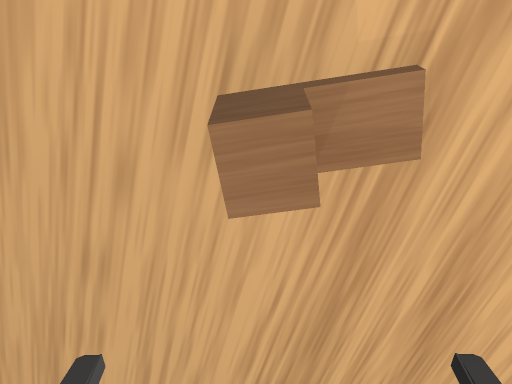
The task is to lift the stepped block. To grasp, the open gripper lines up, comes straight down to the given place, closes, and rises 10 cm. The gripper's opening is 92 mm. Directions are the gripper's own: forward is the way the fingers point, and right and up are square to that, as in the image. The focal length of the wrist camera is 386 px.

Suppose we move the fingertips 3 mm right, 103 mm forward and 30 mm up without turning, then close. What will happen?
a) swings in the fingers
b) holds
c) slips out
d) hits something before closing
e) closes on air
b

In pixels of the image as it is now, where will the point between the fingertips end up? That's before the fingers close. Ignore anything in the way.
(276, 122)

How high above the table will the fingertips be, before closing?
16 mm
